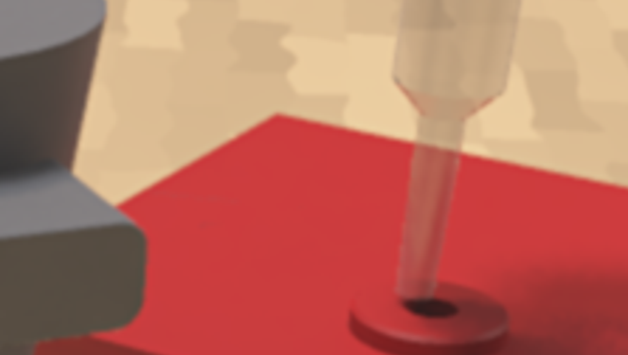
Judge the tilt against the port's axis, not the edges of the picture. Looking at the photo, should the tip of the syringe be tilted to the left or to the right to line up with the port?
To the right.

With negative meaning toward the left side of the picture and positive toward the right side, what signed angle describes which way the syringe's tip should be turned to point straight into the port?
+2°

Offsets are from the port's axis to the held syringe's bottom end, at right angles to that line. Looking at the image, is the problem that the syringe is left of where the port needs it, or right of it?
It's left of it.

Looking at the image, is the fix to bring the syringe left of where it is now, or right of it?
The fix is to bring it right.
